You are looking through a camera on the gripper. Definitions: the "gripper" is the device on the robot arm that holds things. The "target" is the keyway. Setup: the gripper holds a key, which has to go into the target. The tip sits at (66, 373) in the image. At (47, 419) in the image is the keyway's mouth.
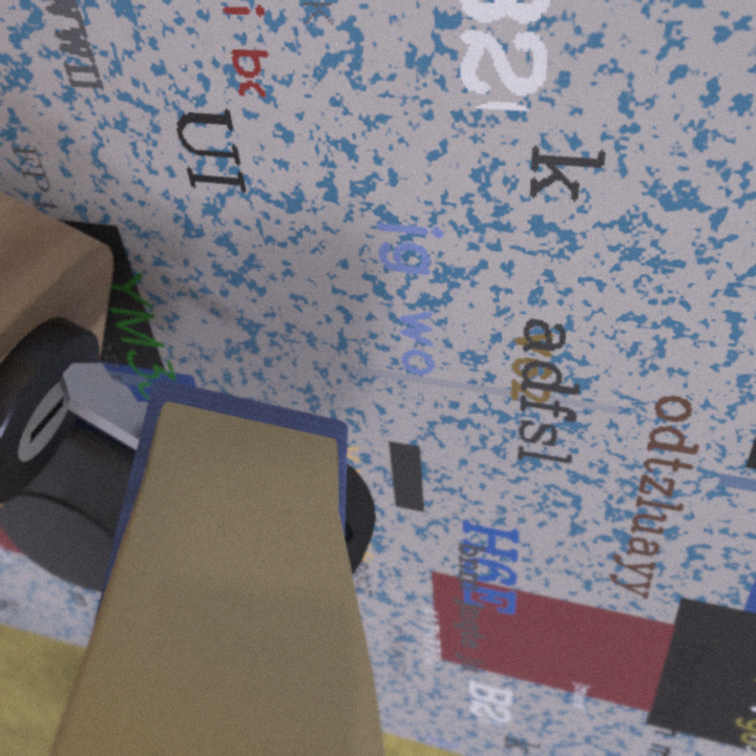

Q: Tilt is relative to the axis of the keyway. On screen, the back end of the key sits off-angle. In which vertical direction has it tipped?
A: Down
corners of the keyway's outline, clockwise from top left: (63, 394), (62, 406), (29, 444), (30, 432)

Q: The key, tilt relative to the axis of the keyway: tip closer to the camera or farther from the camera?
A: closer

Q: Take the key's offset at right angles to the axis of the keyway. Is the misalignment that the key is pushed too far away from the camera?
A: No

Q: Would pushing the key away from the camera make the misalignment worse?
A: No
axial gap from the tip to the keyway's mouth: 1.9 mm
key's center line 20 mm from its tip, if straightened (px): (197, 440)
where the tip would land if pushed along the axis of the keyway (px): (53, 367)
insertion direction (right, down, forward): [-0.89, -0.46, -0.03]
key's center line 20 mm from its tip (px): (192, 449)
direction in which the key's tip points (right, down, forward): [-0.84, -0.53, -0.10]
